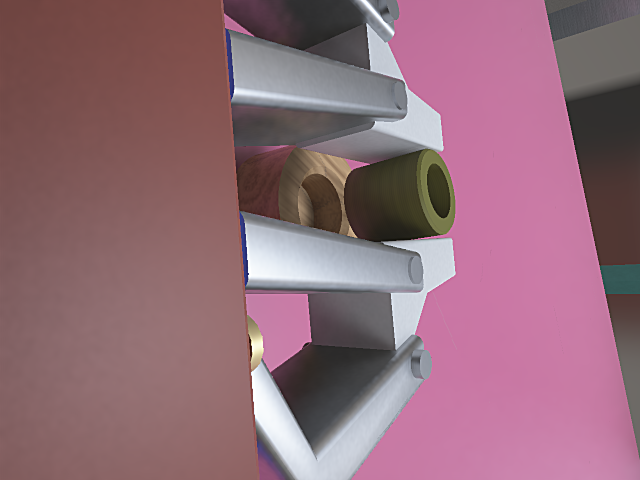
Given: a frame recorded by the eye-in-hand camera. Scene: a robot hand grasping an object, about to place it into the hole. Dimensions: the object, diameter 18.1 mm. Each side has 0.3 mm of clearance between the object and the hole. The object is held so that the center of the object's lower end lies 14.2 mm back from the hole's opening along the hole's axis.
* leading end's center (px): (366, 206)
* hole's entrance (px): (326, 209)
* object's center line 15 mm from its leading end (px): (427, 193)
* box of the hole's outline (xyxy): [302, 172, 346, 245]
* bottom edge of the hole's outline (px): (331, 245)
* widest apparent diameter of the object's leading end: 79 px
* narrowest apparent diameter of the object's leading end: 40 px
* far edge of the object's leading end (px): (385, 203)
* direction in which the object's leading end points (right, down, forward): [-0.79, 0.15, 0.60]
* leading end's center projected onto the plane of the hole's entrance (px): (317, 213)
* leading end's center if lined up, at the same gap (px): (374, 201)

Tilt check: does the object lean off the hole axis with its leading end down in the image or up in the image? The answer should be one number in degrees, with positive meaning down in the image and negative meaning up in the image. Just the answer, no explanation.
3

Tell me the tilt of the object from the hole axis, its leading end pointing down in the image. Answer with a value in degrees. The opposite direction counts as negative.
3

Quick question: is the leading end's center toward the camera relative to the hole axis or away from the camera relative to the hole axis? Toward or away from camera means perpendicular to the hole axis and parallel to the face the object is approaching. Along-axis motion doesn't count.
toward

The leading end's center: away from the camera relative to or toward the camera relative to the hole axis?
toward
